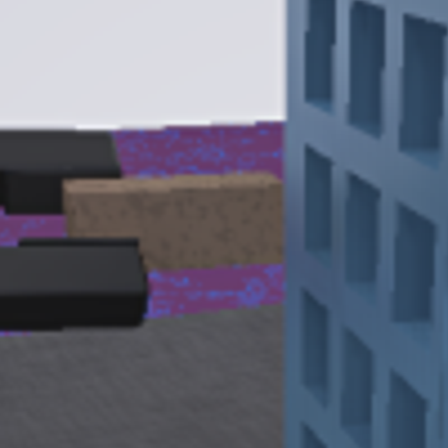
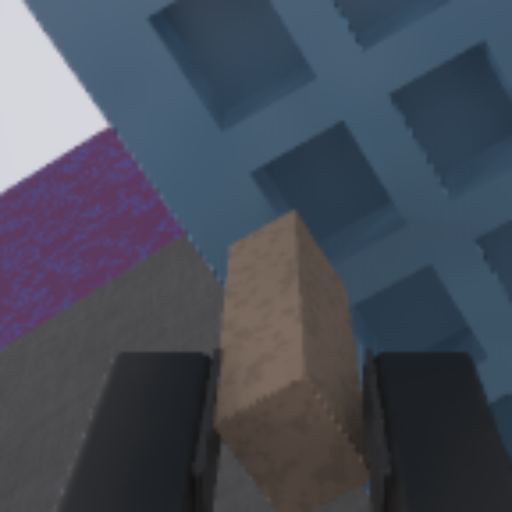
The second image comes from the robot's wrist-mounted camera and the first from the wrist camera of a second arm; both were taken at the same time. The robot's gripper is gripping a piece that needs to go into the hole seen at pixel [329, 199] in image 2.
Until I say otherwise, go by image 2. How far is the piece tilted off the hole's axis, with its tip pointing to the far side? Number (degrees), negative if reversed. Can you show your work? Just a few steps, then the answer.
Tip at (288, 266)
30 mm back along its center line: (292, 373)
If it were straight, that would be at (291, 371)
The difference has a component of 1.2 px to the far side
At about 6.21 px/mm, that's 1.2 / 6.21 = 0.2 mm
Its back end leans asin(0.2 / 30) = 0° that way
Answer: 0

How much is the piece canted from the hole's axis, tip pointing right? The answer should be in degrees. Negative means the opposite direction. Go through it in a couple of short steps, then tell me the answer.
Tip at (288, 266)
30 mm back along its center line: (292, 373)
If it were straight, that would be at (291, 371)
The difference has a component of 0.7 px right
At about 7.17 px/mm, that's 0.7 / 7.17 = 0.1 mm
Its back end leans asin(0.1 / 30) = 0° that way
Answer: 0

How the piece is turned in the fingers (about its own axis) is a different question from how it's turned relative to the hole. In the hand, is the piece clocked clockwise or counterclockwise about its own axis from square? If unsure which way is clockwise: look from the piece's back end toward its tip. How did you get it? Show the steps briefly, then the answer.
Across its tip, its midline runs from (256, 283) to (320, 248)
Square in the fingers, that would run from (250, 266) to (325, 265)
So it's rolled about 31° counterclockwise
Answer: counterclockwise

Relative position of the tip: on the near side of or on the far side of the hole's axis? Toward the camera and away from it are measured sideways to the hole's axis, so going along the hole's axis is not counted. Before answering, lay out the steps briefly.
Image 2: tip at (288, 266), hole at (329, 199)
Image 1: tip at (277, 217), hole at (317, 206)
Let g be the gap along the axis, d the offset away from image 2's camera, and s the offset to the right in image 2
s ≈ -8.3 mm
In image 2 it looks 10.2 mm out along the axis: 0.42 g + 0.91 d + 0.06 s = 10.2
In image 1 it looks 9.2 mm out along the axis: 0.95 g + 0.2 d - 0.24 s = 9.2
Solving: g = 5.7 mm, d = 9.1 mm
Answer: far side
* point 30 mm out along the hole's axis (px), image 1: (180, 213)
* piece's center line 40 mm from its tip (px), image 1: (96, 227)
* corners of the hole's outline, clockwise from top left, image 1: (304, 143), (332, 160), (330, 271), (303, 249)
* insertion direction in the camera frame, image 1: [0.93, -0.13, 0.35]
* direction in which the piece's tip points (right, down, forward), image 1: [0.93, -0.13, 0.35]
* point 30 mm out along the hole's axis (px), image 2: (342, 286)
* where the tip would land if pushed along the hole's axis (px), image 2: (287, 250)
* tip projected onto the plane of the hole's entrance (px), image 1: (301, 216)

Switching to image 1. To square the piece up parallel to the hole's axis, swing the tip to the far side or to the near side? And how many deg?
0°
